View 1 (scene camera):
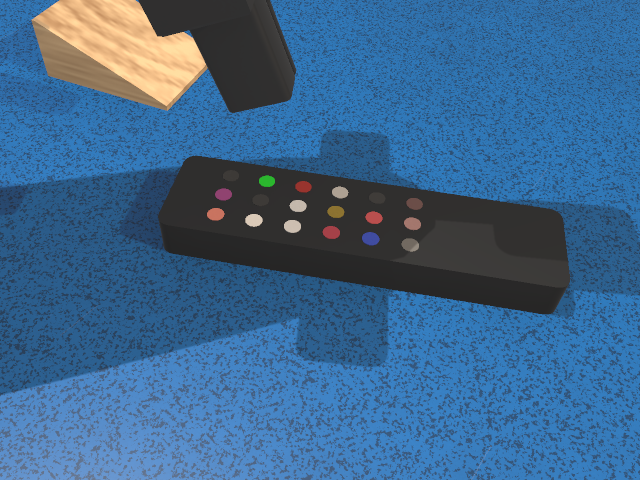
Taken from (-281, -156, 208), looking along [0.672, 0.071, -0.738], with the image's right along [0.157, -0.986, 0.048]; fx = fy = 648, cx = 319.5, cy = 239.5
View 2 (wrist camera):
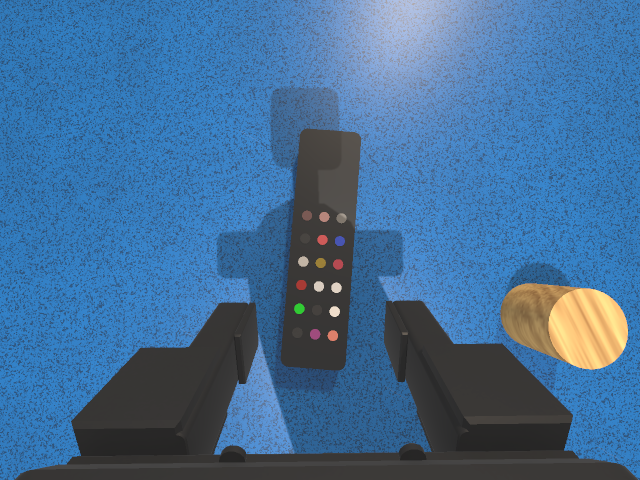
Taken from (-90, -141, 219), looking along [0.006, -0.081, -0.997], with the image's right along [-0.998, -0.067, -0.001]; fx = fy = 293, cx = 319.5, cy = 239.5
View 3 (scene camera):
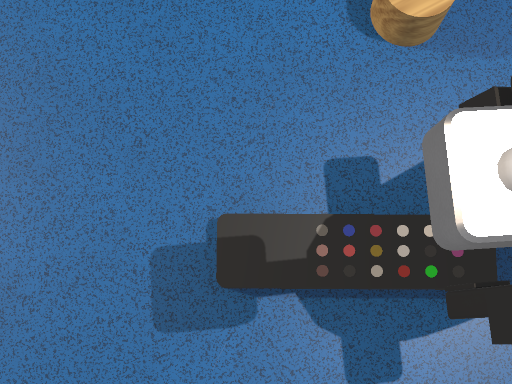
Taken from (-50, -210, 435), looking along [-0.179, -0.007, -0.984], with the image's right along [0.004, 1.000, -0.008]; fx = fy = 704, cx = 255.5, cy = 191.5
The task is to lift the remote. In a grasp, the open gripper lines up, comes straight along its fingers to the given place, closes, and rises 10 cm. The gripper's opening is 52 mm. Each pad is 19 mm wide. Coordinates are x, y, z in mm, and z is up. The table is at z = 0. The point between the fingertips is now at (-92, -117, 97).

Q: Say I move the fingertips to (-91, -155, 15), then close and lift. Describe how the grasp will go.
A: It's held firmly, and lifts cleanly.
